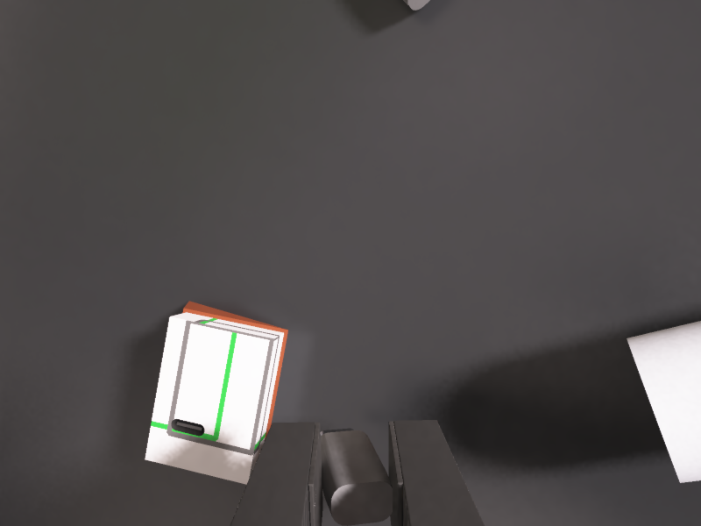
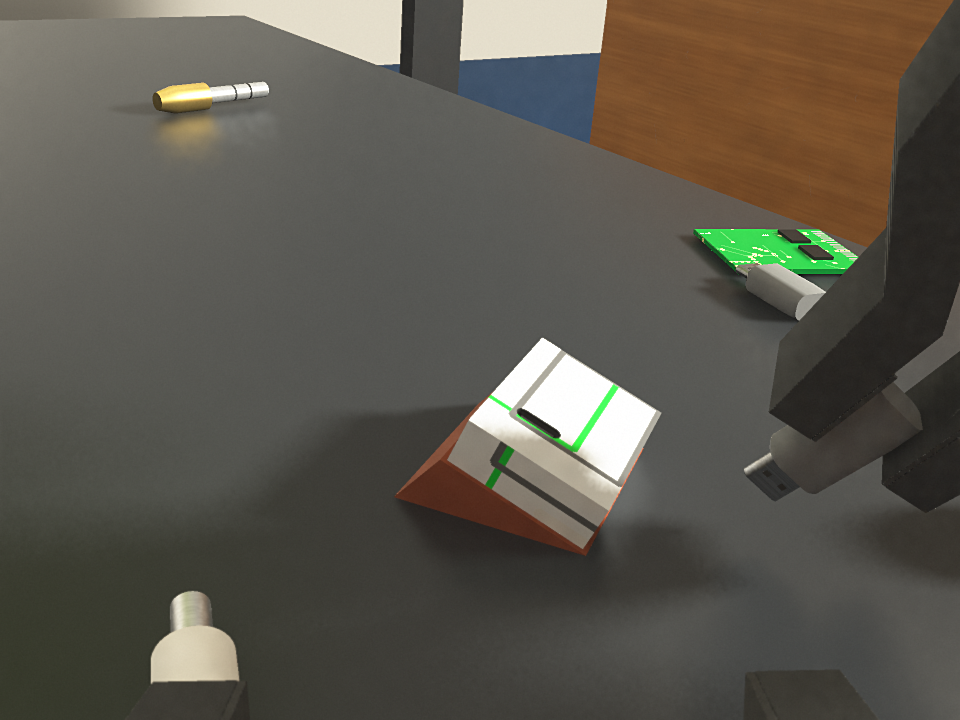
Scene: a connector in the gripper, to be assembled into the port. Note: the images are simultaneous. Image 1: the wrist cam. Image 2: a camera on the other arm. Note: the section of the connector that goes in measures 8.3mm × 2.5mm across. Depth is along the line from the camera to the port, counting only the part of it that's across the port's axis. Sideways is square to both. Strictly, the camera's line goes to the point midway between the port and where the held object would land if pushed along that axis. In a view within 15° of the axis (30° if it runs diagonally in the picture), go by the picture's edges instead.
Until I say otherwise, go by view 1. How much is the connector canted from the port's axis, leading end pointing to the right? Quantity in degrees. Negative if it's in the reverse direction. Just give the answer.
-17
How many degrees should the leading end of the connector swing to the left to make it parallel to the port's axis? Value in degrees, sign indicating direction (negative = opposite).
-17
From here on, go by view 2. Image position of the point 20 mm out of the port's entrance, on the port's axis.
(591, 334)
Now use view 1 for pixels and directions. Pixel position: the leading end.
(336, 434)
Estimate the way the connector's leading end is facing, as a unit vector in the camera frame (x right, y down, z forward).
[-0.19, -0.10, 0.98]
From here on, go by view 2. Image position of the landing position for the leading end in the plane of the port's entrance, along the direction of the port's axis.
(736, 514)
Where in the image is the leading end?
(759, 484)
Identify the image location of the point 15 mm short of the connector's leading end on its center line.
(831, 441)
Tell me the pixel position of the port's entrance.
(538, 423)
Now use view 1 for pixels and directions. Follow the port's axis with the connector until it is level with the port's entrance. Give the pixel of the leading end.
(341, 423)
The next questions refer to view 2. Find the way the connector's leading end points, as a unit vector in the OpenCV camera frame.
[-0.63, 0.54, 0.56]
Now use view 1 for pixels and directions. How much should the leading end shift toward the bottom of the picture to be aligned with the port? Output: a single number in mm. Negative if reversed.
2.5
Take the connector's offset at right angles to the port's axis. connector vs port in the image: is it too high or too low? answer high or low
high
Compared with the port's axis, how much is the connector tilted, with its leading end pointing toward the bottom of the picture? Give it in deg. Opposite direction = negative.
-5
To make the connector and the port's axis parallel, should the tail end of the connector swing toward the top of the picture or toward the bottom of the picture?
Up
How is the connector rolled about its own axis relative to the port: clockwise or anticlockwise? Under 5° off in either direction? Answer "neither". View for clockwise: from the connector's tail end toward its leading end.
Anticlockwise
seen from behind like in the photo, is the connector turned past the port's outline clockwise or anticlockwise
anticlockwise
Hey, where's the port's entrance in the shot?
(187, 427)
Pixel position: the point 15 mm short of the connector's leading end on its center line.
(349, 466)
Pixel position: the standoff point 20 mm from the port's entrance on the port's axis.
(146, 459)
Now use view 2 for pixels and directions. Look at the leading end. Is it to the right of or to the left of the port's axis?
Right
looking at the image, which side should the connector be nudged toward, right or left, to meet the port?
left
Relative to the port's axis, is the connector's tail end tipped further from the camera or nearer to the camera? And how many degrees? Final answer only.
0°
